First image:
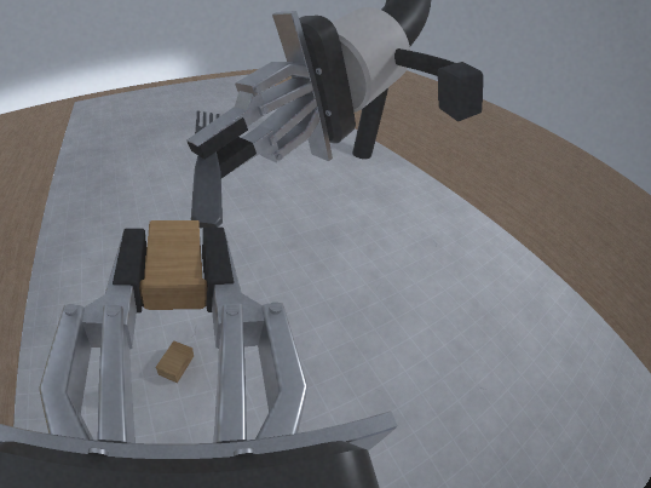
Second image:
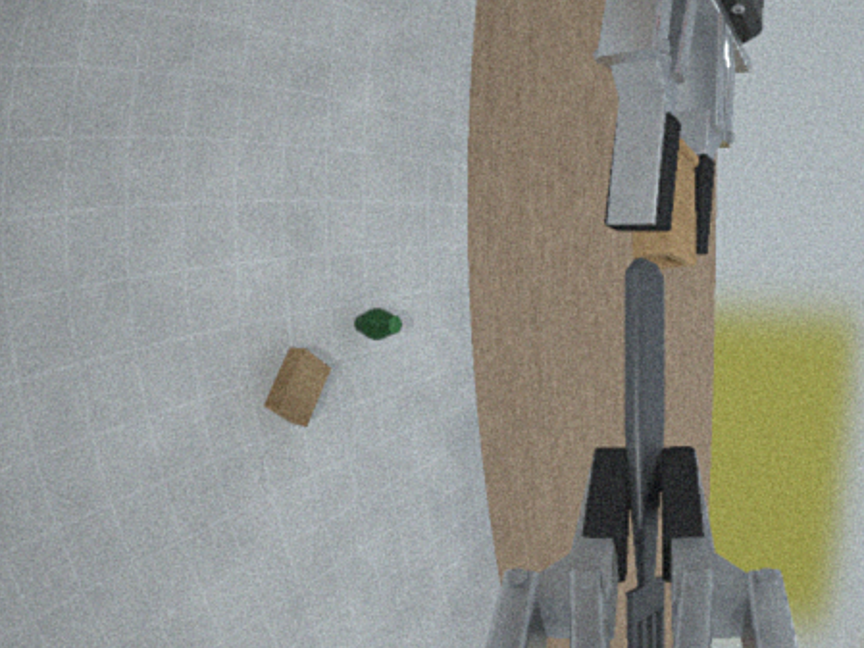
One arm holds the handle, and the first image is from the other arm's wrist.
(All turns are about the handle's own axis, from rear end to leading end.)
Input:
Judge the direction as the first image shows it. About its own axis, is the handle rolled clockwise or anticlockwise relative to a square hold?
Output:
Clockwise
